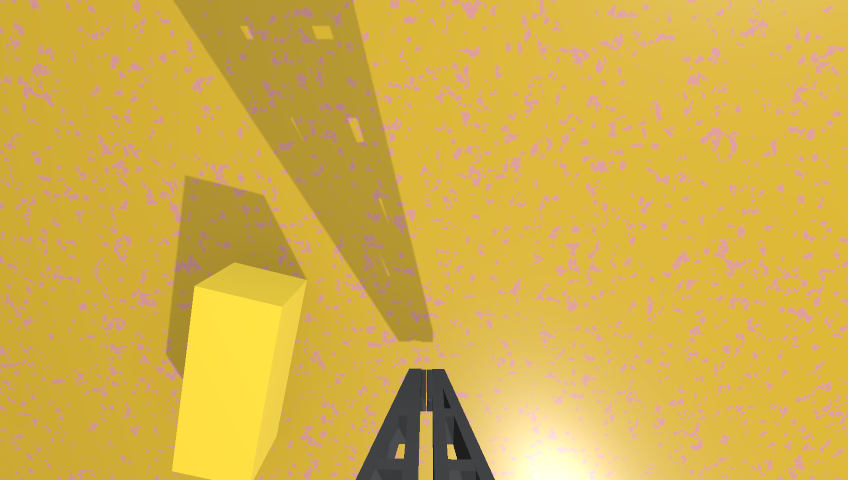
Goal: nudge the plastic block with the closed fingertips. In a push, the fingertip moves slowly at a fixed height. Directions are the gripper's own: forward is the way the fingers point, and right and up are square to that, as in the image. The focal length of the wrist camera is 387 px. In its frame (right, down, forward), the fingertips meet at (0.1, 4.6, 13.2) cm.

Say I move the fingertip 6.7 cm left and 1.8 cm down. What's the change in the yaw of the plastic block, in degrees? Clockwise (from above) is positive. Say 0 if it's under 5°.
31

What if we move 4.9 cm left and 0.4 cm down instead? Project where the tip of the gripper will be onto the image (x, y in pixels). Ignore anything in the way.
(284, 381)

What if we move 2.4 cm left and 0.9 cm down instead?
(356, 397)

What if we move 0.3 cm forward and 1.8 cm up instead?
(427, 320)

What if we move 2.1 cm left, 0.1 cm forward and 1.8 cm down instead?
(368, 417)

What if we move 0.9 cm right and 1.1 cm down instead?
(451, 403)
